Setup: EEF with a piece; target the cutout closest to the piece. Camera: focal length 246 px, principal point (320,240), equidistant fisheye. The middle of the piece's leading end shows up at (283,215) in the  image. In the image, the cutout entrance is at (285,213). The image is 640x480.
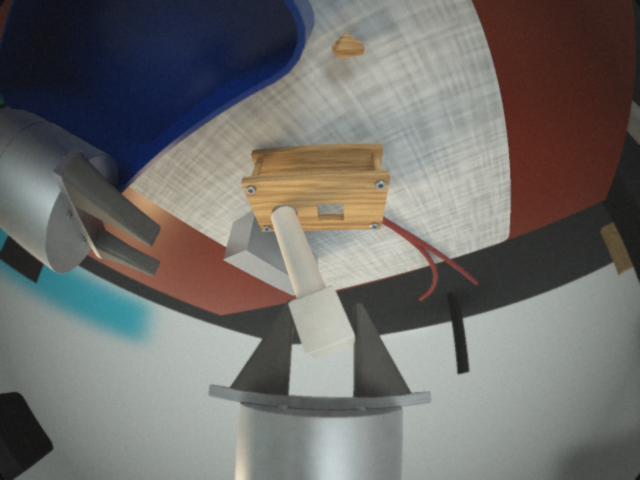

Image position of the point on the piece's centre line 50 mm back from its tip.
(306,279)

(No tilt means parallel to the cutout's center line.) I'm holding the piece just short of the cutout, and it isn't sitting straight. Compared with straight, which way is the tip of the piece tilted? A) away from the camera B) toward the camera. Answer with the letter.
A

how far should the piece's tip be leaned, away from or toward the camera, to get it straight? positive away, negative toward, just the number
-8°

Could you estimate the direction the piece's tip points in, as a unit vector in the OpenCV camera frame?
[-0.34, -0.76, 0.56]

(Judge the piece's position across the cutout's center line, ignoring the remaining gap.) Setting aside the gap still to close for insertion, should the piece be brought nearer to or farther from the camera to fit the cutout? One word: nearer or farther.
farther

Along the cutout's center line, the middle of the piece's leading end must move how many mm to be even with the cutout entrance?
4.9 mm

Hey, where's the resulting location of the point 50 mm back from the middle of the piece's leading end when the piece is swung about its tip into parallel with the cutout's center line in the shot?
(273,285)

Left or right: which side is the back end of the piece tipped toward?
Right

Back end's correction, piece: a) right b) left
b

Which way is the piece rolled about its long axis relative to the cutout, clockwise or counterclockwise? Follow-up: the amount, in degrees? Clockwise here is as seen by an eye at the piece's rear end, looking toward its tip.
counterclockwise, 5°

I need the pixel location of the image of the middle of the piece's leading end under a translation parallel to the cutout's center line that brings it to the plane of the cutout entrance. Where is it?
(284,210)
